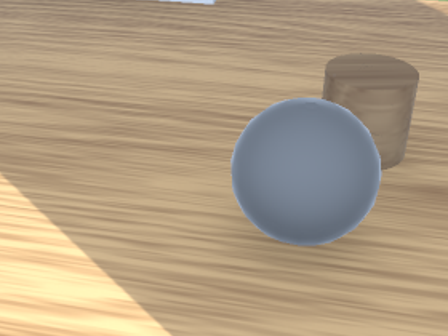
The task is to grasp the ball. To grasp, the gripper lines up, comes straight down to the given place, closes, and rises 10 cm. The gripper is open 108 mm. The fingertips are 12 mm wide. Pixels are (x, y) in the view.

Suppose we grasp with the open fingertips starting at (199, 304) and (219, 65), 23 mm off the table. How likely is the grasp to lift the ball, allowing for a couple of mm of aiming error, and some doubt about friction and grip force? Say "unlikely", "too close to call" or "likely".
unlikely
